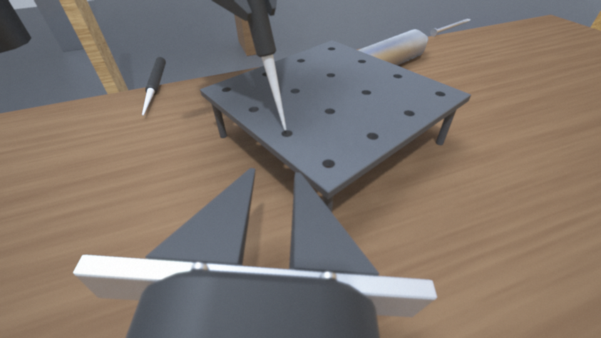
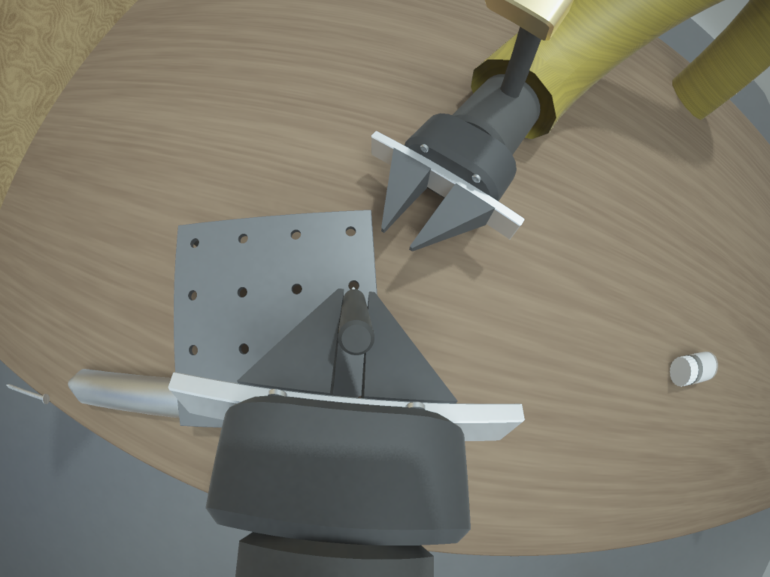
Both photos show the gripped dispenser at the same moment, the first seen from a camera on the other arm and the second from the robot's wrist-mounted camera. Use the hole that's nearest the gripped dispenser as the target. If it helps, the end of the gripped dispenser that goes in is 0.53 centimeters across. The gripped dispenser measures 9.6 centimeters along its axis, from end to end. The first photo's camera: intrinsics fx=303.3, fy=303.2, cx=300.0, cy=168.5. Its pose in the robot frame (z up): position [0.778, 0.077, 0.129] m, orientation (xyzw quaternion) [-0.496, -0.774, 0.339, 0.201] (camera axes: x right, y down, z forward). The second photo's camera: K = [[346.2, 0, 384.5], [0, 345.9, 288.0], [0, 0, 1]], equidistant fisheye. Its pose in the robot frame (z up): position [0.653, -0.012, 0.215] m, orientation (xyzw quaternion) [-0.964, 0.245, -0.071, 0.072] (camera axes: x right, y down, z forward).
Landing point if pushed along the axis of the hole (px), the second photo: x=353, y=288
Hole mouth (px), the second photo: x=353, y=285
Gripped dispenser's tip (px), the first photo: x=285, y=129
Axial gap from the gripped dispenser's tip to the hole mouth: 1.4 mm
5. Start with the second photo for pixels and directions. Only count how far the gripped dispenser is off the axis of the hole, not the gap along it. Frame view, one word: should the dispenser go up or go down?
up
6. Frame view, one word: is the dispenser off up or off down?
down
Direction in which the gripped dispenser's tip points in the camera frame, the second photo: [-0.10, -0.13, 0.99]
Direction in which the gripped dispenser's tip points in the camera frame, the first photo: [0.20, 0.86, 0.48]
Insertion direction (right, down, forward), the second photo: [-0.10, 0.17, 0.98]
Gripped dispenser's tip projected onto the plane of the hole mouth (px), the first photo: x=285, y=131
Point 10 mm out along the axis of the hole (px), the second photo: x=354, y=281
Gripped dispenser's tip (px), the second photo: x=353, y=288
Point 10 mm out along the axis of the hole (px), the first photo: x=285, y=116
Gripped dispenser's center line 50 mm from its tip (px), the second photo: x=354, y=305
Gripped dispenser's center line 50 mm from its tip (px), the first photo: x=259, y=22
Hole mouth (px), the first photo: x=287, y=133
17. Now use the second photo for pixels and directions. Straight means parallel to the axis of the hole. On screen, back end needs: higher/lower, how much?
Higher, 17°
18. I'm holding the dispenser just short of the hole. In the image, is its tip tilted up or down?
Up
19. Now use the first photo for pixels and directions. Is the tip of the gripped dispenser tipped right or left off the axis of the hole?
Right
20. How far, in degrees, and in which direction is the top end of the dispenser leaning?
9° to the left
